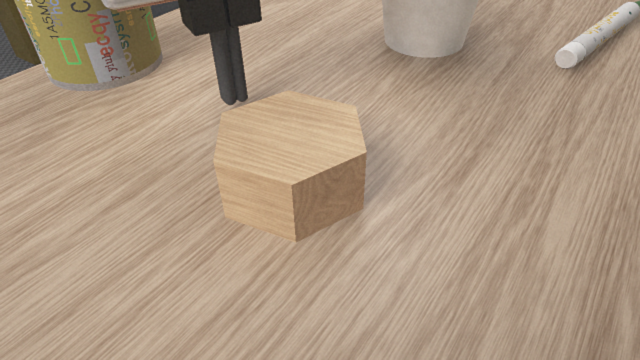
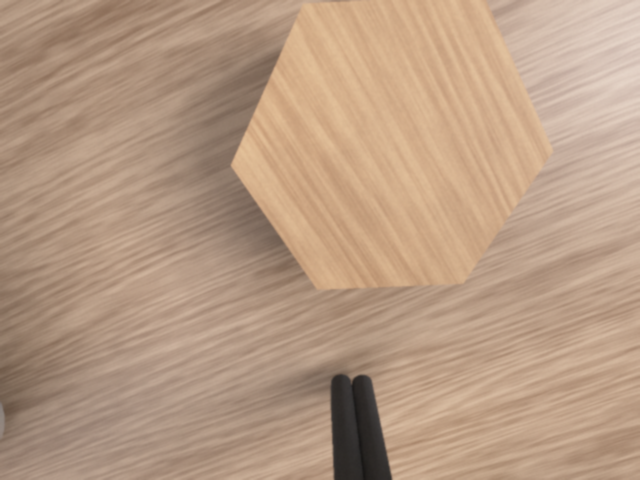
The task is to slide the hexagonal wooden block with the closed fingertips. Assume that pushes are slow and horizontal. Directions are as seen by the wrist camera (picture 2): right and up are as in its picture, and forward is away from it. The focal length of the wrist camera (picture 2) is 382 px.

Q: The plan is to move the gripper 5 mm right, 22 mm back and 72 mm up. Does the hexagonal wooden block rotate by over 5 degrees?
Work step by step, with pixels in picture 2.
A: The push goes from (350, 388) to (373, 161).
In picture 2, it goes mostly up.
The center of mass is at (380, 152). Projected to the push's height, it's at (375, 150).
The push's line passes through the center of mass.
Pushing up, through the center of mass, slides it with almost no turn.
Answer: No.
